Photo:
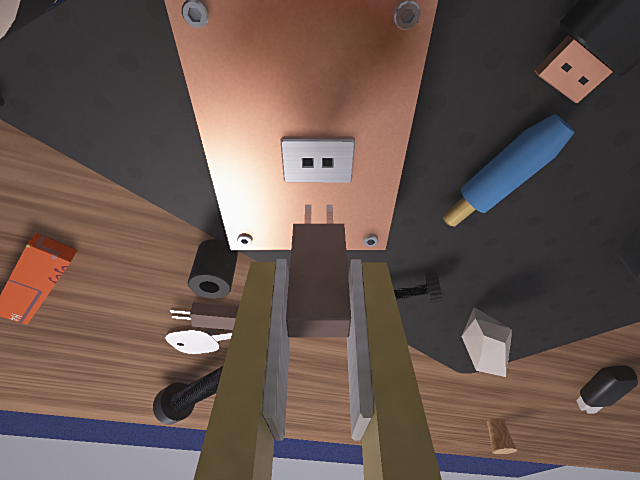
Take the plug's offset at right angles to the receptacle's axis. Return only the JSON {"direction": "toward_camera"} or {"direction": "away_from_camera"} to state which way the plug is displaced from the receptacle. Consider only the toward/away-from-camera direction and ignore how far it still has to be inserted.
{"direction": "away_from_camera"}
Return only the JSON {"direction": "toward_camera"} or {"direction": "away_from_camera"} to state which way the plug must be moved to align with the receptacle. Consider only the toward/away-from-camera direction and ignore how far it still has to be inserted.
{"direction": "toward_camera"}
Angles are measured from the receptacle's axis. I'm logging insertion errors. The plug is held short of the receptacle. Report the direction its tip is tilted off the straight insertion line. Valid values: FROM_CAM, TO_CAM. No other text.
FROM_CAM
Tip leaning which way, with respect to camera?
Away from the camera.
